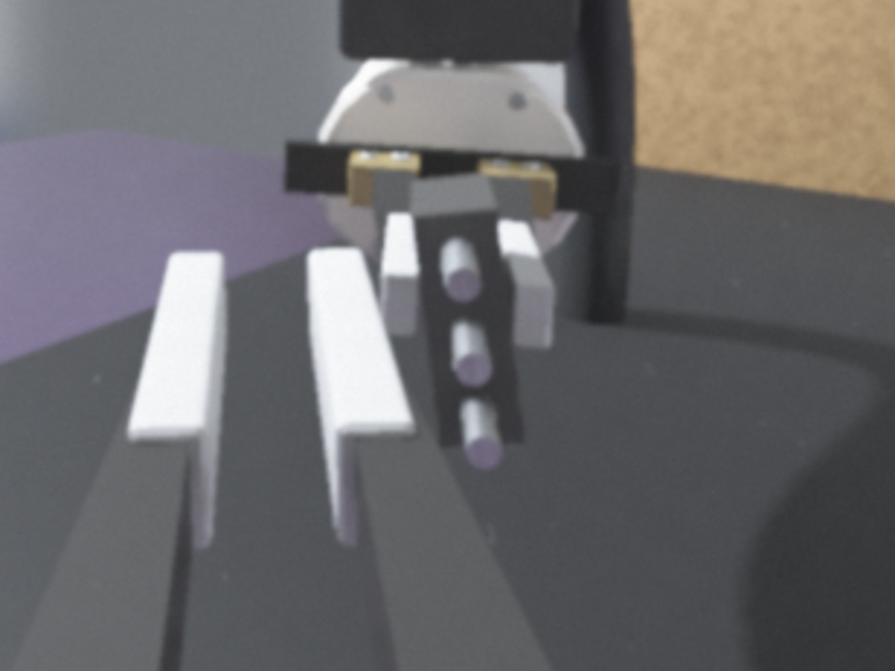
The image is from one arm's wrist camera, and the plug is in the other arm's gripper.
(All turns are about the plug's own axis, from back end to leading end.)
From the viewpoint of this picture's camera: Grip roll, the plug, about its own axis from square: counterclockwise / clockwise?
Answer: counterclockwise
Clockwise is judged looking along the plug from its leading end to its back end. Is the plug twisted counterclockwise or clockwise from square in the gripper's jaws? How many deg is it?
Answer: counterclockwise, 10°
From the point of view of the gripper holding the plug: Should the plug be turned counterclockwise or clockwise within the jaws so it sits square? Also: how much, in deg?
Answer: counterclockwise, 10°
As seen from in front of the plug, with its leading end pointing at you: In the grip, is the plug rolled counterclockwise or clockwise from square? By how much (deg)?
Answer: counterclockwise, 10°
